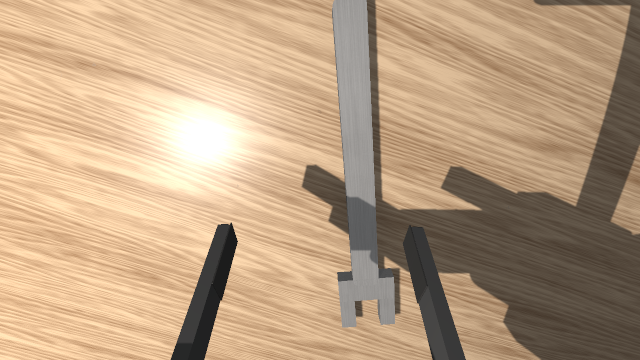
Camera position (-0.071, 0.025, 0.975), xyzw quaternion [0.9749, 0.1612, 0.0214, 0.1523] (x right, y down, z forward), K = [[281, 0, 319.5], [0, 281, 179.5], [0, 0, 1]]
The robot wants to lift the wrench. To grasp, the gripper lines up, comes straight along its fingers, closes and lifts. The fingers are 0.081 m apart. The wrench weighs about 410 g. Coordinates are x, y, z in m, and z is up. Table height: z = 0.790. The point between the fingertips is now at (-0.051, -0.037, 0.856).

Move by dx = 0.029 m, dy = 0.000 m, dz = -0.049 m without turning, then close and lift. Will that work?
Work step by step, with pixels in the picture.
Open fingertips: (301, 209) and (425, 211)
Their height above the table: 0.017 m
Way in: clear.
Between the pads: nothing. They close 0.003 m short of it.
Answer: No.

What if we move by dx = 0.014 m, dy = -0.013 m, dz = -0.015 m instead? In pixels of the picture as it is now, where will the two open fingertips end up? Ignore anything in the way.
(263, 247) and (411, 249)

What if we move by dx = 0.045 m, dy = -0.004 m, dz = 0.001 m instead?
(321, 266) and (486, 268)

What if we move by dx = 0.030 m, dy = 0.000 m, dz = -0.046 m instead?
(301, 211) and (428, 212)

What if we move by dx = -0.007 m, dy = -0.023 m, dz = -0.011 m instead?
(218, 255) and (370, 257)
